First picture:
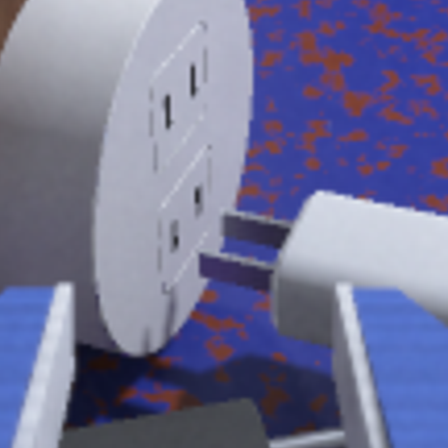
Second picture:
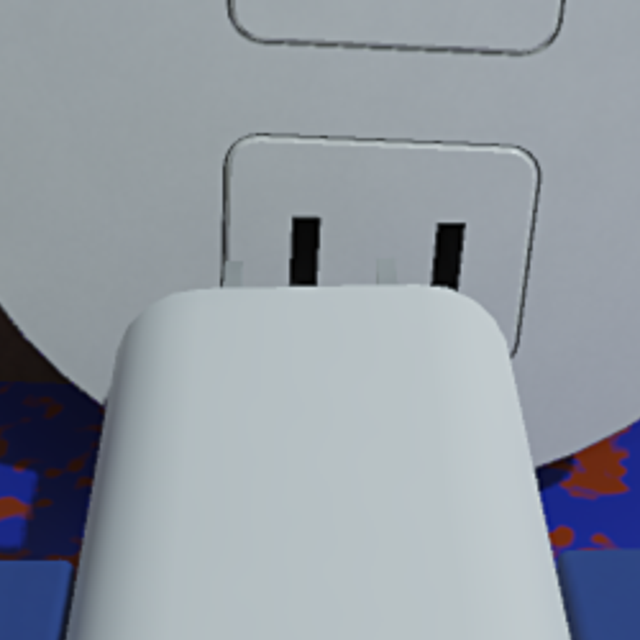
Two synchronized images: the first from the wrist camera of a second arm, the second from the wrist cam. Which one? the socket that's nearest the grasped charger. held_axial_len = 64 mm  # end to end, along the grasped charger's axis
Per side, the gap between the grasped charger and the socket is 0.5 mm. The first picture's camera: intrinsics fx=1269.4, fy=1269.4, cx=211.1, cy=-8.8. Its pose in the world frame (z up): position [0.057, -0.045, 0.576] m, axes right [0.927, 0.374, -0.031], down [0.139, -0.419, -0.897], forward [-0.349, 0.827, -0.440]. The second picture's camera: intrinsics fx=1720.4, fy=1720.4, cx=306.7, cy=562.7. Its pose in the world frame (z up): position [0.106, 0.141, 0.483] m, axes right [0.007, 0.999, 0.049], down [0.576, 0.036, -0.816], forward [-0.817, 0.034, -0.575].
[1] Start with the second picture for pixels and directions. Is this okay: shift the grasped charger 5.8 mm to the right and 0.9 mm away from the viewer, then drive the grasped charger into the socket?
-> No. Turn the grasped charger 4° clockwise, as seen from its back end. Then make that move, and slide it straight in.
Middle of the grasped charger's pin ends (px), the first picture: (210, 241)
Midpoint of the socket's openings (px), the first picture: (186, 218)
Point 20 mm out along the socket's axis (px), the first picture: (277, 238)
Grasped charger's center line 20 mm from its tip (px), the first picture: (305, 262)
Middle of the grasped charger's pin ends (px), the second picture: (310, 291)
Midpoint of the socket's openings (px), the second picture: (376, 258)
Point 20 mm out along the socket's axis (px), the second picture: (386, 367)
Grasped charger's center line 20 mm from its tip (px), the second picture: (312, 410)
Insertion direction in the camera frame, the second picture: [-0.01, -0.58, 0.82]
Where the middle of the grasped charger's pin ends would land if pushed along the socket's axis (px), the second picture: (309, 252)
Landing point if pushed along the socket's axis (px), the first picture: (175, 233)
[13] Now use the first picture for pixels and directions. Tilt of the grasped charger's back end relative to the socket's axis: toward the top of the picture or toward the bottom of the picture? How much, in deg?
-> 0°
